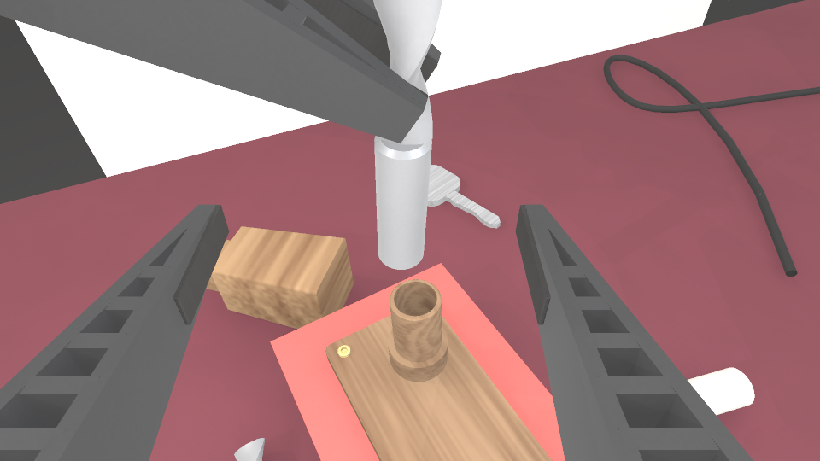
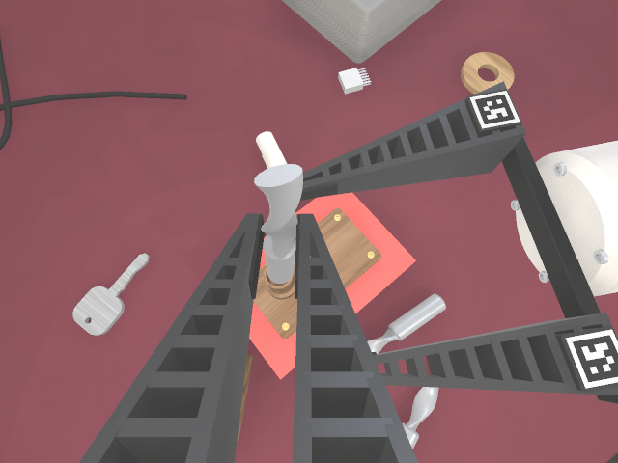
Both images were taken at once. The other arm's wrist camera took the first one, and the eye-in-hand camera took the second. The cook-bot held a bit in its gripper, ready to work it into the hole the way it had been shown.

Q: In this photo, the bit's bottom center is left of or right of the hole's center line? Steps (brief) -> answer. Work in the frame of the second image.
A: Bottom at (280, 271), hole at (278, 274)
Gap along the axis ≈ 21.3 mm
Pushed straight in, it lands at (283, 279)
Its miss has a component of 5.5 px right
Scale that way ≈ 1.98 px/mm
Offset = 5.5 / 1.98 = 2.8 mm
Answer: right
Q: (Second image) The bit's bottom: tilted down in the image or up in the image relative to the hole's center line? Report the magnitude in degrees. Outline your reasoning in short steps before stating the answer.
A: Bottom at (280, 271)
50 mm back along its center line: (279, 230)
If it were straight, that would be at (268, 242)
The difference has a component of 12.4 px up in the image
At about 3.05 px/mm, that's 12.4 / 3.05 = 4.1 mm
Its top leans asin(4.1 / 50) = 5° that way, so its bottom points down in the image
Answer: 5° down
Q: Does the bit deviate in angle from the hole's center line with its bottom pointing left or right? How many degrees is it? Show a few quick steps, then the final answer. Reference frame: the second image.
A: Bottom at (280, 271)
50 mm back along its center line: (279, 230)
If it were straight, that would be at (268, 242)
The difference has a component of 10.5 px right
At about 3.17 px/mm, that's 10.5 / 3.17 = 3.3 mm
Its top leans asin(3.3 / 50) = 4° that way, so its bottom points left
Answer: 4° left
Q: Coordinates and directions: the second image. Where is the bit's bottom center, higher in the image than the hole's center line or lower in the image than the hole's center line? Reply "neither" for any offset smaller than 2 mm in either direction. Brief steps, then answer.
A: Bottom at (280, 271), hole at (278, 274)
Gap along the axis ≈ 21.3 mm
Pushed straight in, it lands at (283, 279)
Its miss has a component of 5.1 px down in the image
Scale that way ≈ 1.96 px/mm
Offset = 5.1 / 1.96 = 2.6 mm
Answer: lower
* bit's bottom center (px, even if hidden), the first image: (400, 254)
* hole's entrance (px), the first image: (415, 298)
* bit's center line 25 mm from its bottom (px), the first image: (402, 183)
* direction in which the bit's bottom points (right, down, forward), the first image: [-0.03, 0.66, 0.75]
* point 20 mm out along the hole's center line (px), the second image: (274, 266)
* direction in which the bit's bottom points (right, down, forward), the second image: [-0.07, 0.36, 0.93]
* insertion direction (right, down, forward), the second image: [0.00, 0.29, 0.96]
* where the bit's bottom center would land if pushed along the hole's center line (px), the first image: (404, 304)
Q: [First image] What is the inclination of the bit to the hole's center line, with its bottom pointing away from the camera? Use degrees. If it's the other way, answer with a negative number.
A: +5
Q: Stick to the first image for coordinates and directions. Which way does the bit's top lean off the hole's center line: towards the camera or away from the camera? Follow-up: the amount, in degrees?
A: 5° towards
